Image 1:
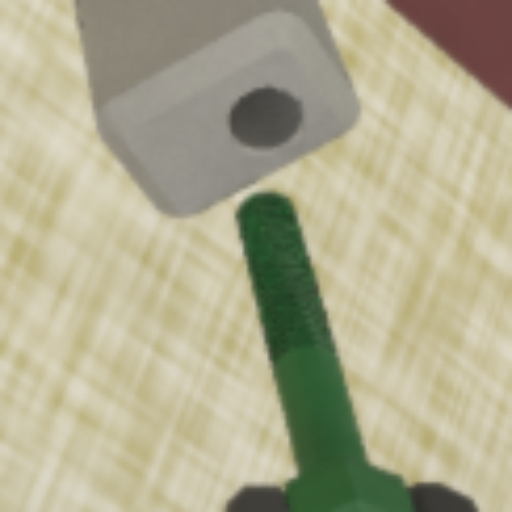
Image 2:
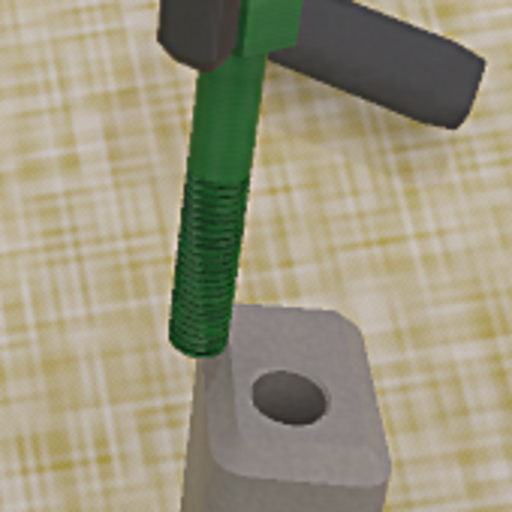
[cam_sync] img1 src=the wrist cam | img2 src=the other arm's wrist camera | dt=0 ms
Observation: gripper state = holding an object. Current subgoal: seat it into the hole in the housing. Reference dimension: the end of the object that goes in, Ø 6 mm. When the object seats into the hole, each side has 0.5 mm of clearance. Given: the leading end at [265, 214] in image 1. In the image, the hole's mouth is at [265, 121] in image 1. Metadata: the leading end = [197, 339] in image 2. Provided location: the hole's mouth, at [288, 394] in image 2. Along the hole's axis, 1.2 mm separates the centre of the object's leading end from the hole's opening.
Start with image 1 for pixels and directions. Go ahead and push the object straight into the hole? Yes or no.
No. Move the object 2.7 mm to the right and 9.5 mm nearer to the camera. Then push it straight in.
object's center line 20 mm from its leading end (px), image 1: [305, 365]
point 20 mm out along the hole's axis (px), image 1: [312, 265]
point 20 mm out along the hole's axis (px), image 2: [314, 225]
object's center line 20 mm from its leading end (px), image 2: [218, 171]
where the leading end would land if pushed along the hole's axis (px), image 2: [196, 348]
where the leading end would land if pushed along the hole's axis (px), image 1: [263, 206]
